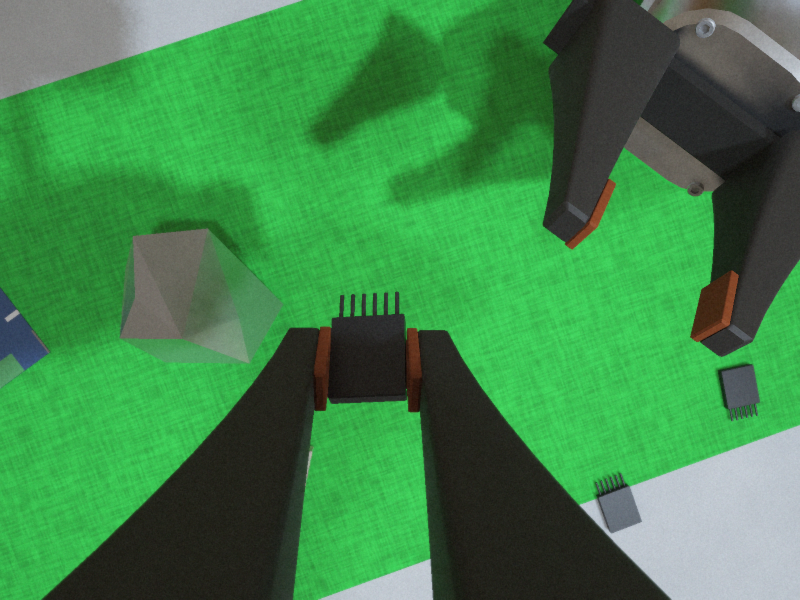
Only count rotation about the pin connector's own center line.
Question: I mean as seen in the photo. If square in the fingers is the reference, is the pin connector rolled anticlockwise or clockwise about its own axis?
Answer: anticlockwise
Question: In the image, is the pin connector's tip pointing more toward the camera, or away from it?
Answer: away
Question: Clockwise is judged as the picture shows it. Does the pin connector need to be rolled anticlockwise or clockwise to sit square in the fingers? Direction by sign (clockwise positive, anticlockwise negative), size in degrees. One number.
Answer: 9
